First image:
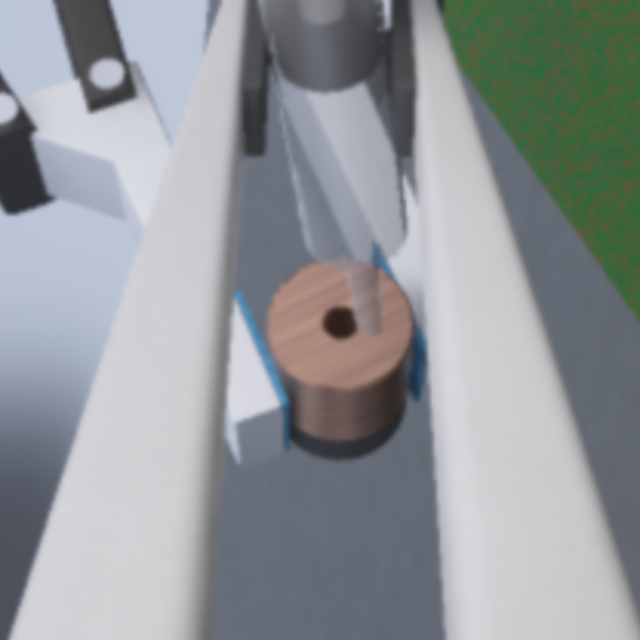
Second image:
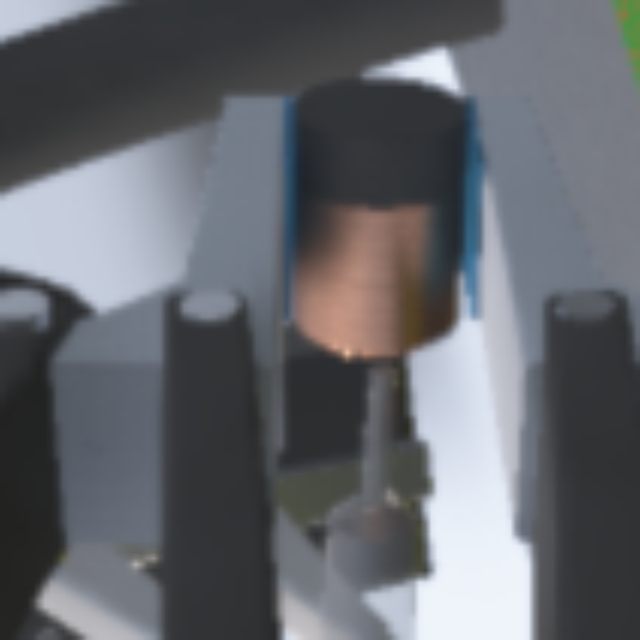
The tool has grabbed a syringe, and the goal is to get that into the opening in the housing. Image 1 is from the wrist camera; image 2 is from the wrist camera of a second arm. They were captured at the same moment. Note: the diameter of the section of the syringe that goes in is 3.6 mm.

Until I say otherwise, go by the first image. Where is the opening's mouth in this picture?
(340, 322)
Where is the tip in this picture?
(370, 325)
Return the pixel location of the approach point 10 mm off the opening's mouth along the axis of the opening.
(341, 285)
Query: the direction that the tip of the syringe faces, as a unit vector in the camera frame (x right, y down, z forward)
[0.10, 0.70, 0.71]
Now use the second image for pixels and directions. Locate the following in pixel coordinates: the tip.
(384, 369)
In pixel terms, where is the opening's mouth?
(377, 316)
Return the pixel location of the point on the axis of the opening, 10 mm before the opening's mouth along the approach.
(375, 397)
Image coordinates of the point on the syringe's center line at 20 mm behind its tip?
(374, 531)
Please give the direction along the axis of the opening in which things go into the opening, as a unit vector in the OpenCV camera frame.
[0.00, -0.93, -0.37]
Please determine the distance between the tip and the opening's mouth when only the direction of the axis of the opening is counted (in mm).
9.8
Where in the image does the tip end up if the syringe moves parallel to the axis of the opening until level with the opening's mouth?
(386, 291)
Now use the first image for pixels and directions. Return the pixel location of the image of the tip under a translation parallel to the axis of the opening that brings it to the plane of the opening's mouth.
(368, 360)
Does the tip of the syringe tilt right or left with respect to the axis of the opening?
right
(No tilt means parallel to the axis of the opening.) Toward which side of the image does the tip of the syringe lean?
Right
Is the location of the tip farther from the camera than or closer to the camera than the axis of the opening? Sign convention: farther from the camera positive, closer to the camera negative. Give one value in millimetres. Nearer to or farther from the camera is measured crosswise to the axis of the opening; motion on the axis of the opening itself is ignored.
-4.9
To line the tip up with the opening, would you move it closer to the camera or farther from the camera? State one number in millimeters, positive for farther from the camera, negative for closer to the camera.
4.9
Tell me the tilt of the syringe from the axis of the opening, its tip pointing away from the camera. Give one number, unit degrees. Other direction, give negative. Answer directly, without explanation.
-7
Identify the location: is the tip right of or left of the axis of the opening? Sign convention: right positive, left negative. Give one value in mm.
3.5
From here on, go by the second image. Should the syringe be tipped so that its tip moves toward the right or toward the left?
Its tip should move toward the left.
